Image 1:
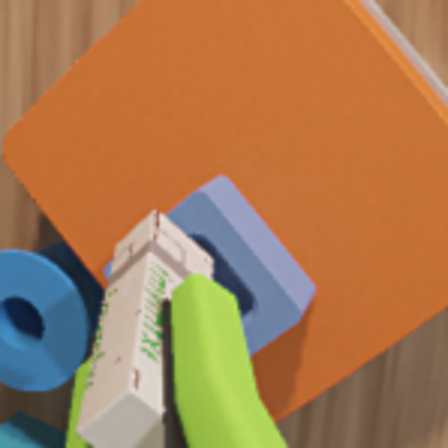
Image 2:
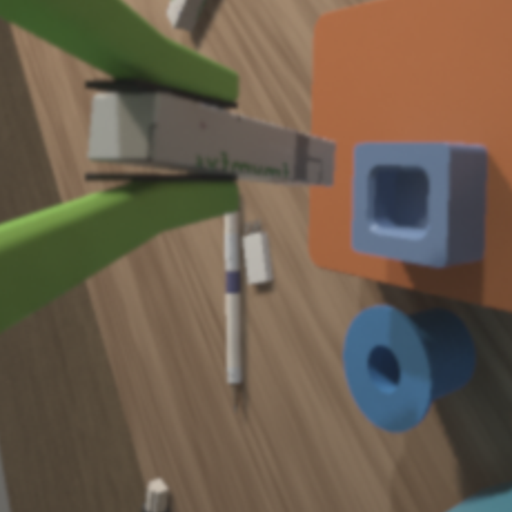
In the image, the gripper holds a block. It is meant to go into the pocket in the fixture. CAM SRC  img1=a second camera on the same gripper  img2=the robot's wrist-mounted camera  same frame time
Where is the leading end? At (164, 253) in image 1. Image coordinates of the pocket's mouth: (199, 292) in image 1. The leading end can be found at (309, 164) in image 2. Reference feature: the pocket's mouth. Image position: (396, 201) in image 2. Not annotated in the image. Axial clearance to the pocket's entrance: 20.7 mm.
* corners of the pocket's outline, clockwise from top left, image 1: (144, 277), (197, 234), (257, 308), (201, 348)
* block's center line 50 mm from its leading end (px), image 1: (147, 411)
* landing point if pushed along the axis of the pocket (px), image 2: (368, 165)
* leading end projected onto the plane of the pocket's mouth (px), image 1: (197, 227)
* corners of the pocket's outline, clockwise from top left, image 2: (371, 169), (425, 171), (424, 235), (369, 227)
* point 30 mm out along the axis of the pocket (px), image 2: (306, 204)
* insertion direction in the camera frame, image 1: [0.36, -0.18, 0.91]

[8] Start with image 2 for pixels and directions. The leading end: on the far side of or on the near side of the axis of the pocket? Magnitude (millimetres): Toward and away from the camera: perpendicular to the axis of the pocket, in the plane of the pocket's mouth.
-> far side, 11 mm

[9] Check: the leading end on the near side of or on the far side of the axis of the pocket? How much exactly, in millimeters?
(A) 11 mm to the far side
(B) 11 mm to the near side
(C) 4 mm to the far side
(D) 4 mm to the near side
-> A

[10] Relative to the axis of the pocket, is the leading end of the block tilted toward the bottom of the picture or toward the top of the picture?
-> down

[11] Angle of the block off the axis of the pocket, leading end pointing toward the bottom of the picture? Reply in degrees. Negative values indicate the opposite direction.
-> 5

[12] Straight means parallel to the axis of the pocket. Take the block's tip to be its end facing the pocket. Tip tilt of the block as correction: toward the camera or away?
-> As correction, the tip should be tilted 20° toward the camera.

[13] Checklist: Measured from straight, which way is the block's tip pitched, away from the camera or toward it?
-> The tip is pitched 20° away from the camera.

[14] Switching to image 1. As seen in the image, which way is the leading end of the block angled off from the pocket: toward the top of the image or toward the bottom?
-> top

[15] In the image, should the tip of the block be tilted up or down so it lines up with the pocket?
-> down
